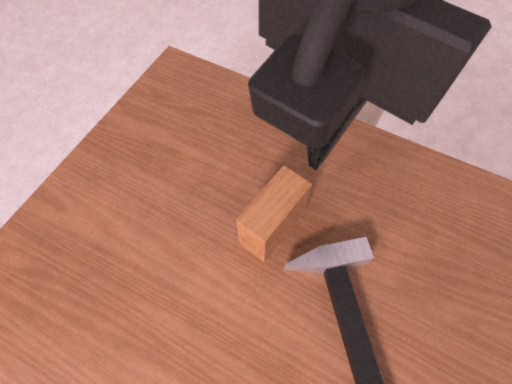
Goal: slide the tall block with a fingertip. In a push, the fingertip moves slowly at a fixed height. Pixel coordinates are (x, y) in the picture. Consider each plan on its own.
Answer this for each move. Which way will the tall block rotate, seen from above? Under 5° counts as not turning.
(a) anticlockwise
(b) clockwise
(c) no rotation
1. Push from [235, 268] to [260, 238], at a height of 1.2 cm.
c
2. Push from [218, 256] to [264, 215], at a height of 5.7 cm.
c
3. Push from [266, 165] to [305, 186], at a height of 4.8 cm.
b
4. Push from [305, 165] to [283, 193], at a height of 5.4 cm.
c
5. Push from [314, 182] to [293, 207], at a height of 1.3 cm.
c
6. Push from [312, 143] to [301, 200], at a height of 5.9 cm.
b
